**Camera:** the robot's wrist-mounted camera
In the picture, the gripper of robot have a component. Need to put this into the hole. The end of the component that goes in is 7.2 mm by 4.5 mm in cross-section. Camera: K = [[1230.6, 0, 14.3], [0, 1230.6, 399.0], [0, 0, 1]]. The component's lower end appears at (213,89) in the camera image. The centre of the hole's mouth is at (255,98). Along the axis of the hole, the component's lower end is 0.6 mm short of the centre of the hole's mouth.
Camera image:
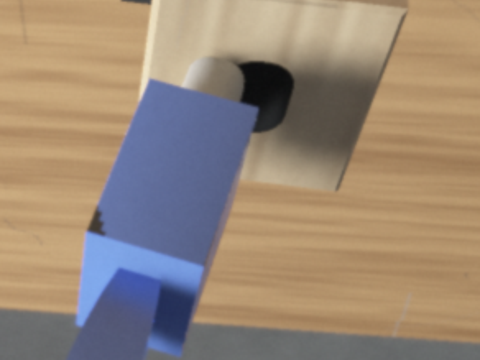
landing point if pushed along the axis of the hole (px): (214,83)

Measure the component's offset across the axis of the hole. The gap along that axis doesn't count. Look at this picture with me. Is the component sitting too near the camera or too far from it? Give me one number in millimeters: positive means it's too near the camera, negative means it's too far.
+1 mm

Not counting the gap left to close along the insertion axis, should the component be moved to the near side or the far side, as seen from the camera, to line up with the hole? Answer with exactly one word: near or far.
far
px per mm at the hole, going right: 12.7

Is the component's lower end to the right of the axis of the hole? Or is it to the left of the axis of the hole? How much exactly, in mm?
3 mm left

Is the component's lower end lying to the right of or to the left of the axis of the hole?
left

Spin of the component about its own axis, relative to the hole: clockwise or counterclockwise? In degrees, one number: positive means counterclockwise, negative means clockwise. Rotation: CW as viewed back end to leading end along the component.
0

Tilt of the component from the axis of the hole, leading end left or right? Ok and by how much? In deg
11 degrees right

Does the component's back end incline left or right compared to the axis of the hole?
left
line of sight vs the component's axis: 47 degrees
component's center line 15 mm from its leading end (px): (159,235)
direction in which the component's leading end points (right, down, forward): [0.34, -0.83, 0.44]
